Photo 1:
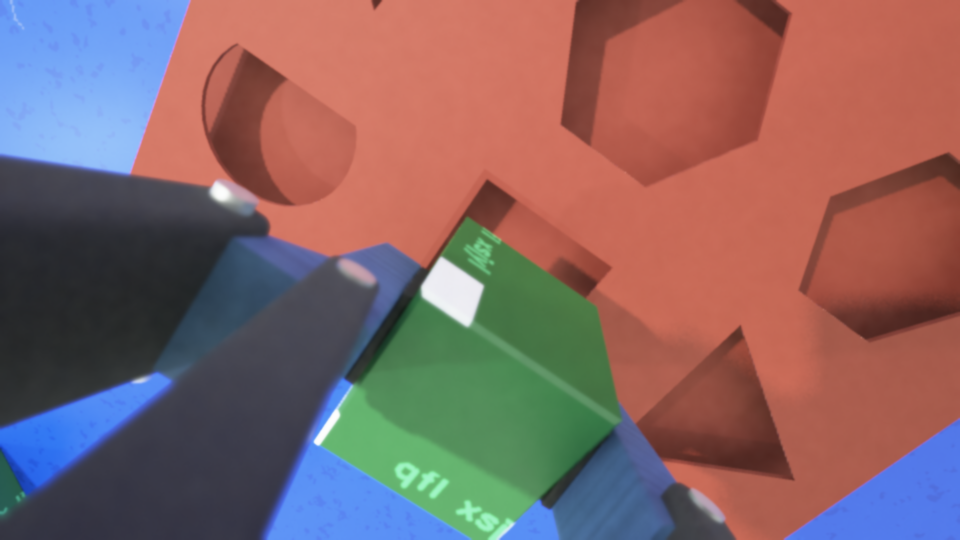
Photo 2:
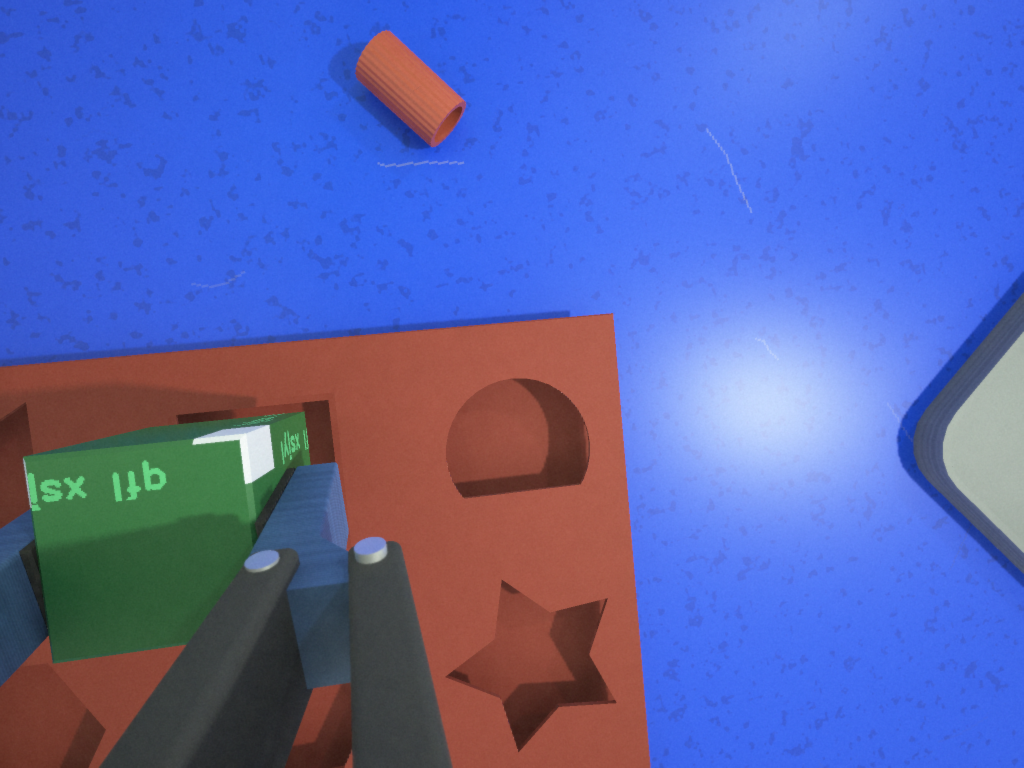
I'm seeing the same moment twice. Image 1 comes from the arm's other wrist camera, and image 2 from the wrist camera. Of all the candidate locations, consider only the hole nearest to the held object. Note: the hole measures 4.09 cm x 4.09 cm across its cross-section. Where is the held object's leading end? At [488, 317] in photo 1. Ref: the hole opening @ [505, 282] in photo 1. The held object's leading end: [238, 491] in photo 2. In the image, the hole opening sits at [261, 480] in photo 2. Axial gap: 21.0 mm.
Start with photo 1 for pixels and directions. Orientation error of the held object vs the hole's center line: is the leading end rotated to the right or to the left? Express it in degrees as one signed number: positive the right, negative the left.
0
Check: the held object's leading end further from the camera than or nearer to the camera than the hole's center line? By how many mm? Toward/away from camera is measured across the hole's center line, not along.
further, 1.0 mm
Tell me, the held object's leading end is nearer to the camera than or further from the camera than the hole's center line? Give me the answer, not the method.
further
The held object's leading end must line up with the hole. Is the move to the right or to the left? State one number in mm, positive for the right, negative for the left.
2.2
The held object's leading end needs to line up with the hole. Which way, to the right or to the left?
right
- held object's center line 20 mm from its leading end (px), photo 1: [476, 362]
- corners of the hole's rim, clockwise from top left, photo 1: [486, 179], [613, 268], [522, 372], [407, 295]
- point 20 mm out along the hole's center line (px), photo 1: [499, 314]
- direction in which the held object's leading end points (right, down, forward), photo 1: [0.13, -0.35, 0.93]
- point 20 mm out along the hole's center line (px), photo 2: [233, 497]
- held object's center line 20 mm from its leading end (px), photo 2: [202, 514]
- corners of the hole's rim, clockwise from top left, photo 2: [174, 415], [327, 400], [343, 542], [193, 561]
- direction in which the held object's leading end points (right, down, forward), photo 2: [-0.12, -0.05, 0.99]
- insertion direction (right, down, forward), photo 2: [-0.11, -0.05, 0.99]
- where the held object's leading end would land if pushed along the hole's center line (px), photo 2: [266, 473]
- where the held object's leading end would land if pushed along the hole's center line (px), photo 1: [497, 283]
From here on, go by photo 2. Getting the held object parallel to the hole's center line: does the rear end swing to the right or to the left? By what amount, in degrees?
0°
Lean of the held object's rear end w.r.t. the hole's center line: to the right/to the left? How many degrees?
0°
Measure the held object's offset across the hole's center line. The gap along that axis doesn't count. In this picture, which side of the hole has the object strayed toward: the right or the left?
It has strayed toward the right.
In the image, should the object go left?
Yes
